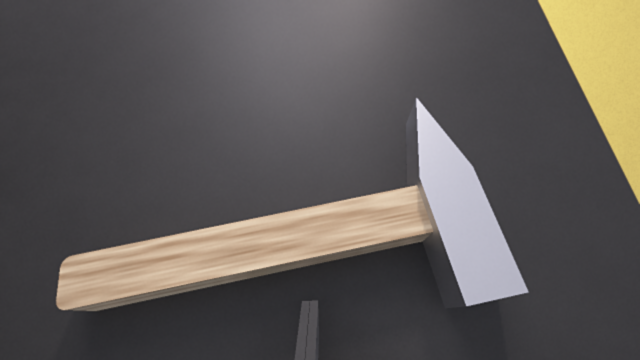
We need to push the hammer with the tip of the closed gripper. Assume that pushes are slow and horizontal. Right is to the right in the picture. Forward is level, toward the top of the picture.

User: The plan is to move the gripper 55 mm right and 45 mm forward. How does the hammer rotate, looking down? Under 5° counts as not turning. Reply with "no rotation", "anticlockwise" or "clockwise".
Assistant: clockwise

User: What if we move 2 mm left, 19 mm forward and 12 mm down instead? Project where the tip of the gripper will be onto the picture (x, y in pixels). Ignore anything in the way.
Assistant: (309, 279)

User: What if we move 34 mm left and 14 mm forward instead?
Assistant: (244, 287)

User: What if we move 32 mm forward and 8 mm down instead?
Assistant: (312, 253)

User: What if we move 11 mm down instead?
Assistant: (312, 317)
